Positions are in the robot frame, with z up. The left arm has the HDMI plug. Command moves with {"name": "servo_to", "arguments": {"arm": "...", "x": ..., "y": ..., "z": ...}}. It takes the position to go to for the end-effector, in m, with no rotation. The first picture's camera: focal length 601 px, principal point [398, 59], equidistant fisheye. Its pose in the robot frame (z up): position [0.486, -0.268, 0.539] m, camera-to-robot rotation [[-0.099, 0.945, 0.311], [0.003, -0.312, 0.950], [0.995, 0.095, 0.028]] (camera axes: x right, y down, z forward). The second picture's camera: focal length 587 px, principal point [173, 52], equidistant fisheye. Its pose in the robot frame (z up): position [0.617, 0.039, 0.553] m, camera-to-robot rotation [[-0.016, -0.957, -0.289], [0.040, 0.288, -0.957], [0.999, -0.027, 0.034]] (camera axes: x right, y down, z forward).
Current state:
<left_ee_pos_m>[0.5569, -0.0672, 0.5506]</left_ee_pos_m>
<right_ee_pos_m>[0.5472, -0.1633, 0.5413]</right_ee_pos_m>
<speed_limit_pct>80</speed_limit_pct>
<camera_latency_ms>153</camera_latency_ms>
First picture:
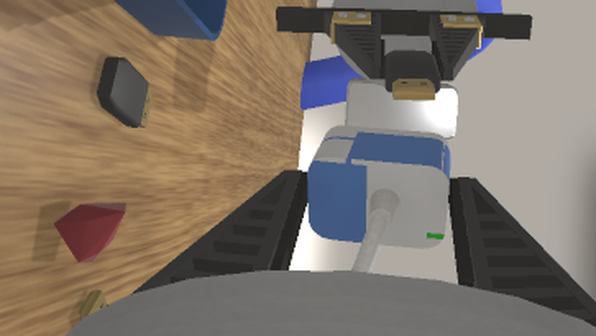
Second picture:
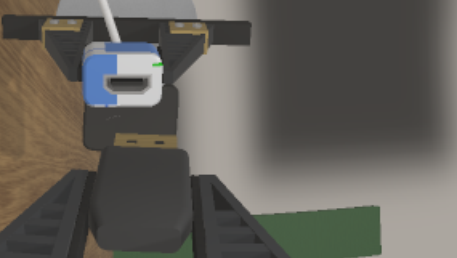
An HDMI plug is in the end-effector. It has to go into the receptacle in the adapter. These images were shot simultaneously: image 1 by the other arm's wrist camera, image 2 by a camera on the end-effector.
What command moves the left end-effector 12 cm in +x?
{"name": "servo_to", "arguments": {"arm": "left", "x": 0.6769, "y": -0.0672, "z": 0.5506}}

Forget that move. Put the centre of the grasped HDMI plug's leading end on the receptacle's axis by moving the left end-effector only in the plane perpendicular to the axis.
{"name": "servo_to", "arguments": {"arm": "left", "x": 0.5471, "y": -0.0672, "z": 0.5505}}
